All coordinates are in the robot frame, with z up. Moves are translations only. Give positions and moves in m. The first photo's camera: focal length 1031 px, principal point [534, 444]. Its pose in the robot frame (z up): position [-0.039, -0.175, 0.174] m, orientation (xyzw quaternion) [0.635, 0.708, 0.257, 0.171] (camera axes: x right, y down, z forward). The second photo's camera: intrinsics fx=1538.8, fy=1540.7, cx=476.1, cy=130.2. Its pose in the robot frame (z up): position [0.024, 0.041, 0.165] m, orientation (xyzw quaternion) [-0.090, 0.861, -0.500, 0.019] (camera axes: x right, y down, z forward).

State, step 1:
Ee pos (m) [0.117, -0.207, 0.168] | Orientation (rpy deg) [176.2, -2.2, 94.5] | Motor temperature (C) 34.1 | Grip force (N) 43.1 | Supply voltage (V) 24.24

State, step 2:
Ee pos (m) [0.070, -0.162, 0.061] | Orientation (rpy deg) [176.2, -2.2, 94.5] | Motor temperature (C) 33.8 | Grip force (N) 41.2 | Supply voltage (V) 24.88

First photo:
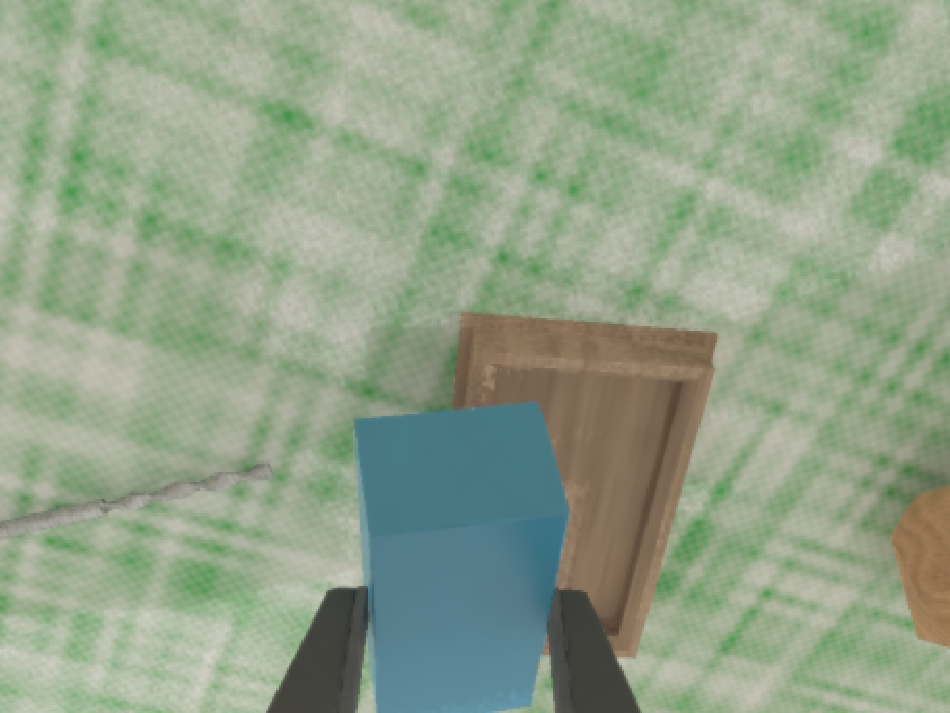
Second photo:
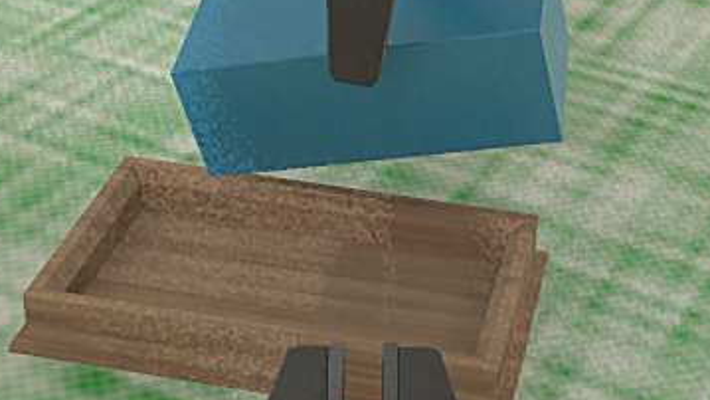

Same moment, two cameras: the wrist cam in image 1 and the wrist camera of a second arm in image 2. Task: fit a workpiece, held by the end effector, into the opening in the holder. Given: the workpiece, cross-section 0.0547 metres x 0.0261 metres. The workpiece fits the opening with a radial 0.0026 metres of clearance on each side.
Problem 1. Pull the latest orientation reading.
[176.2, -2.2, 94.5]
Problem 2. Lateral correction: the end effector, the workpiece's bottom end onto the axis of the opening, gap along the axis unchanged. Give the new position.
[0.080, -0.139, 0.061]
